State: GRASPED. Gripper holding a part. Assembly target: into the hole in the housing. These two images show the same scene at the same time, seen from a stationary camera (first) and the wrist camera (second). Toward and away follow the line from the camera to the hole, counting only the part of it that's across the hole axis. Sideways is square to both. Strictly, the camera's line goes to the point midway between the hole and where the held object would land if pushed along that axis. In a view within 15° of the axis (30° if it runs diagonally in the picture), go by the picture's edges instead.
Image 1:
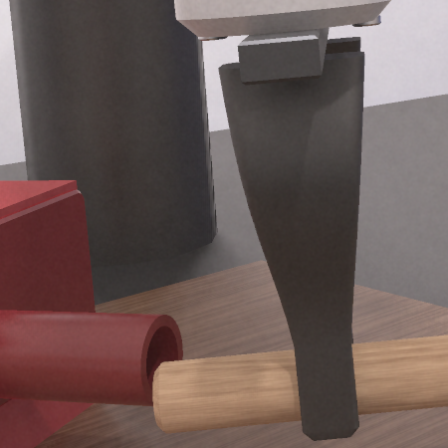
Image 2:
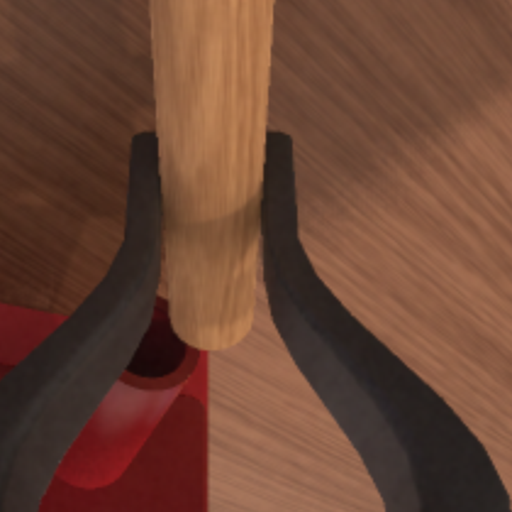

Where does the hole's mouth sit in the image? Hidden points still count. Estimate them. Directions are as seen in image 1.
(162, 360)
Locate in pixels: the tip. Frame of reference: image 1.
(157, 398)
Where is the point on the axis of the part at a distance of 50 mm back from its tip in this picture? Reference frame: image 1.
(423, 372)
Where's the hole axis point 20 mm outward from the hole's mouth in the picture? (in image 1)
(257, 364)
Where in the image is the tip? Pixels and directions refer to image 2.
(211, 318)
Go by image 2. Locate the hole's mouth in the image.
(146, 340)
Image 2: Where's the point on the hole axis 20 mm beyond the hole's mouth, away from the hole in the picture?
(184, 271)
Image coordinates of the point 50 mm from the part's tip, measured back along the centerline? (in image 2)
(211, 96)
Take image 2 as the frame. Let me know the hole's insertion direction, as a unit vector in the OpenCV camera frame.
[-0.32, 0.67, 0.67]
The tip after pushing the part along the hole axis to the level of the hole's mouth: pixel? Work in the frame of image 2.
(204, 329)
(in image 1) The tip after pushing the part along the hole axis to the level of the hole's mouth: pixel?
(141, 397)
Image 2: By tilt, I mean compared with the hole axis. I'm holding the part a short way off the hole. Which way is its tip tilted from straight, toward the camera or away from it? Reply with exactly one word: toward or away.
away
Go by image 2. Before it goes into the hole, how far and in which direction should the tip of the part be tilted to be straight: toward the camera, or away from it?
9° toward the camera
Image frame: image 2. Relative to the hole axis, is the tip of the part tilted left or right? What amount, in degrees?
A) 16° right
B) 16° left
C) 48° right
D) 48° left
A
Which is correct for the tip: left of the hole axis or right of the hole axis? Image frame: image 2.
right
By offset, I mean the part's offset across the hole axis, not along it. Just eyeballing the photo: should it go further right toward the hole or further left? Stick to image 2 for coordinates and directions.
It should go further left.
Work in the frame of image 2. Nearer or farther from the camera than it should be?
farther
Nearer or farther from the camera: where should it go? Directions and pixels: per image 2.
nearer
